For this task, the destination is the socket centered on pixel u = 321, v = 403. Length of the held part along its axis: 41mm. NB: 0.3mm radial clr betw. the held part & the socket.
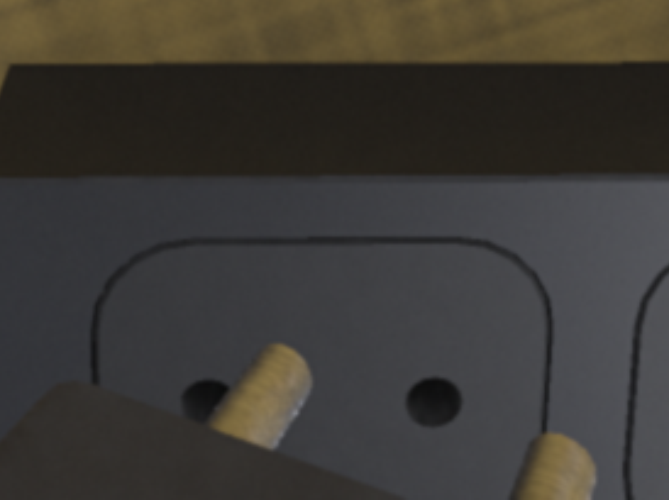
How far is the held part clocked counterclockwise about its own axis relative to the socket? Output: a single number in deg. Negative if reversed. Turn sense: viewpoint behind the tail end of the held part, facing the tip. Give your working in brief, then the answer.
Across its tip, its midline runs from [258, 359] to [596, 471]
Matched to the socket, that would run from [258, 359] to [596, 472]
So it's rolled about 0°
Answer: 0
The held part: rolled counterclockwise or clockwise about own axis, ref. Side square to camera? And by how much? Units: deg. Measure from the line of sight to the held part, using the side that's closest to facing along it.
counterclockwise, 20°
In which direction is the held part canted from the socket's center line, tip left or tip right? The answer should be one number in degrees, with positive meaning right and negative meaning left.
+27
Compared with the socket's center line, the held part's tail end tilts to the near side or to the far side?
near side
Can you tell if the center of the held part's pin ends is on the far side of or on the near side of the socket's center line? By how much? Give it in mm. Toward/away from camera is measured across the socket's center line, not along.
near side, 14.3 mm
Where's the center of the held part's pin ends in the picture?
[416, 412]
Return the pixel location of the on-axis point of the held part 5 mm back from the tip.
[391, 463]
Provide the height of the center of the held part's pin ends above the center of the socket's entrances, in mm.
20.1 mm
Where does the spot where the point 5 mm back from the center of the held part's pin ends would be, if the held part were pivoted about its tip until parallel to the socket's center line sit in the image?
[429, 469]
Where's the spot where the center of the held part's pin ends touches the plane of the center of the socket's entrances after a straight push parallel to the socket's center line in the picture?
[377, 238]
